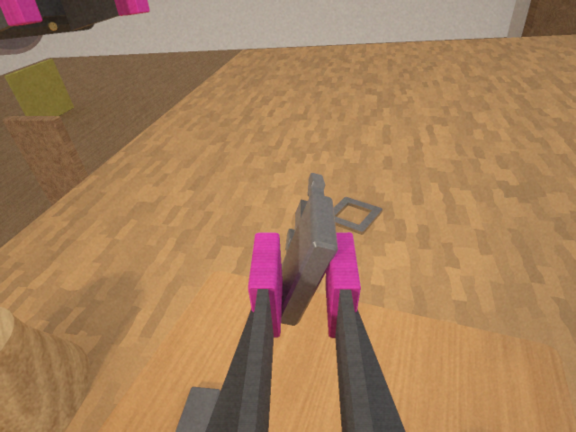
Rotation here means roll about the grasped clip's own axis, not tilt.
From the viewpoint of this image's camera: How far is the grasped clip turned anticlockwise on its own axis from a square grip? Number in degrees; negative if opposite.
-18.0
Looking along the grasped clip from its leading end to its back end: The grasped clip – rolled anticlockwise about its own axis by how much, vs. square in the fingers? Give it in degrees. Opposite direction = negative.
+18.0
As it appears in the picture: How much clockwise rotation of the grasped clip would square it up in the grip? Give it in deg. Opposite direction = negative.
-18.0
